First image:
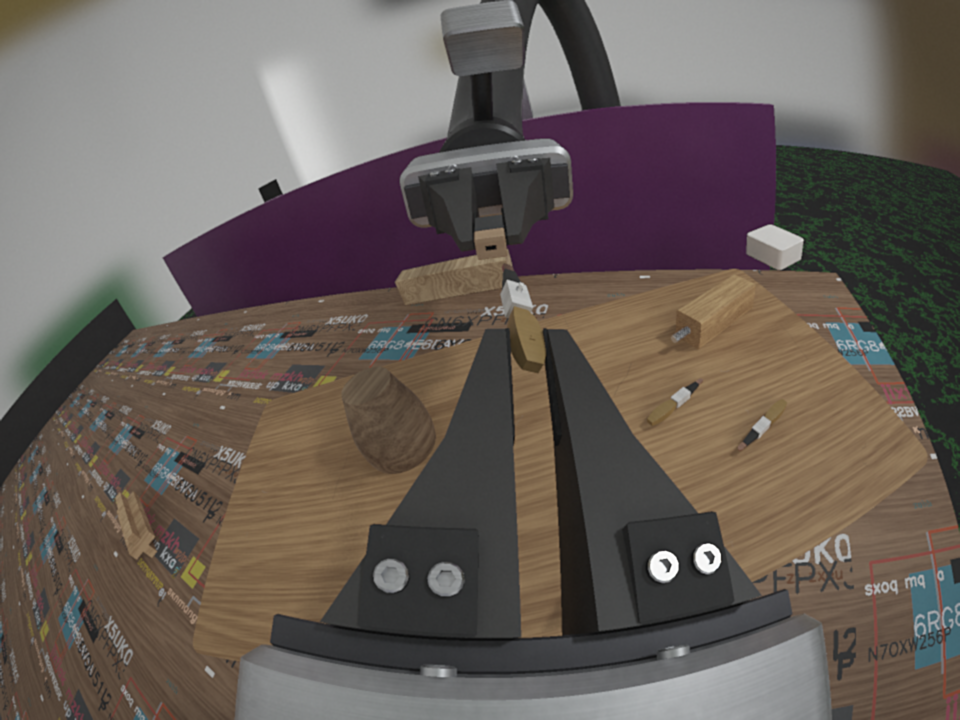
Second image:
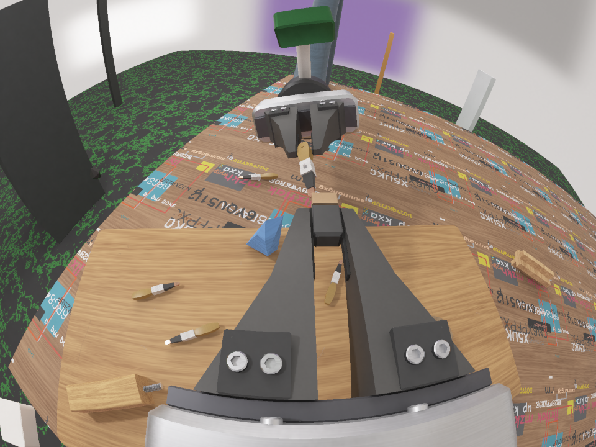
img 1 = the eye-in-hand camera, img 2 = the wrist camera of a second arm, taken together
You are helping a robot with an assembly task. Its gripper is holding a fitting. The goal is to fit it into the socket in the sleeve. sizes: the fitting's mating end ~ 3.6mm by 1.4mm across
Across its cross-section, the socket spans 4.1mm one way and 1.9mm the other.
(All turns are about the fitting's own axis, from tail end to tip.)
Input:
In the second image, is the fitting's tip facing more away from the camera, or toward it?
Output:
toward
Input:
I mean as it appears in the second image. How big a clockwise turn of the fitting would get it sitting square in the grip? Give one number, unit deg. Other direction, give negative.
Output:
20
